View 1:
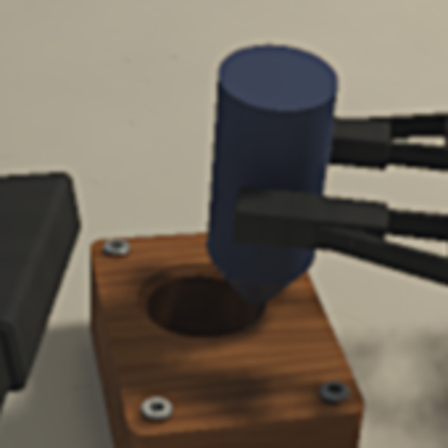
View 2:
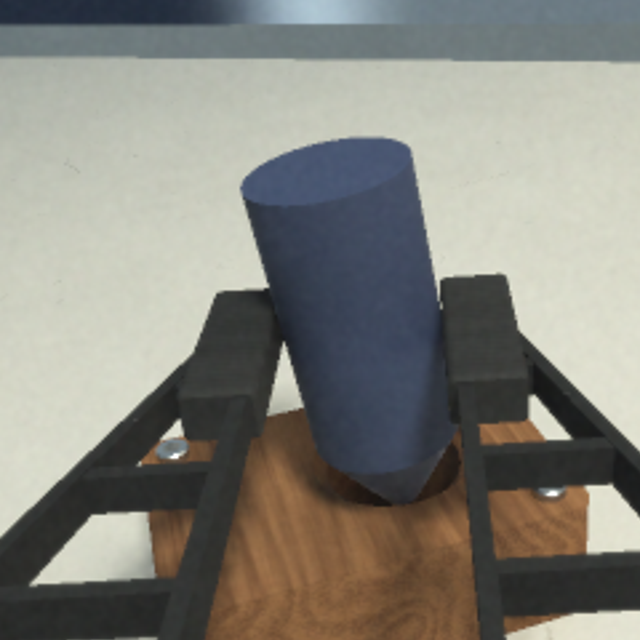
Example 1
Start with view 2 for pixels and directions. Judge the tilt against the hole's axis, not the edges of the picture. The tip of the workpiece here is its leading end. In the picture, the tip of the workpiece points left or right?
right

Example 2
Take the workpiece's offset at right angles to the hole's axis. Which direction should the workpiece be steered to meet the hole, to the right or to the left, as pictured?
It should be steered to the left.

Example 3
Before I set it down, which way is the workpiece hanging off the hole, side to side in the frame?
Right

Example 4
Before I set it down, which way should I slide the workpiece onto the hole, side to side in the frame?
Left

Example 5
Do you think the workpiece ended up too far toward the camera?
Yes

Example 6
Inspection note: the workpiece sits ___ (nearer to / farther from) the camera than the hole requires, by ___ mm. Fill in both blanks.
Nearer to, 11 mm

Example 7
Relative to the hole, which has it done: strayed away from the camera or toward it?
toward
